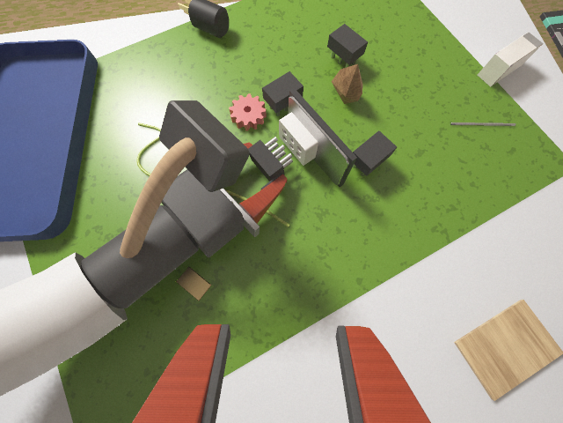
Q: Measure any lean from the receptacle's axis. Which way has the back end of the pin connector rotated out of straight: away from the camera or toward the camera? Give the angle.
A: Away from the camera, 3°
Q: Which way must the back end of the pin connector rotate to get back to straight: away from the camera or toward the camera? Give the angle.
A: Toward the camera, 3°
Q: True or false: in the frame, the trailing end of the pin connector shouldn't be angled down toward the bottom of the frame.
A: True
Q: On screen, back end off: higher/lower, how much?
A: Lower, 4°
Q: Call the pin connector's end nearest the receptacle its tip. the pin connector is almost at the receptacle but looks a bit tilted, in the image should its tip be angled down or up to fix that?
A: its tip should be angled down.
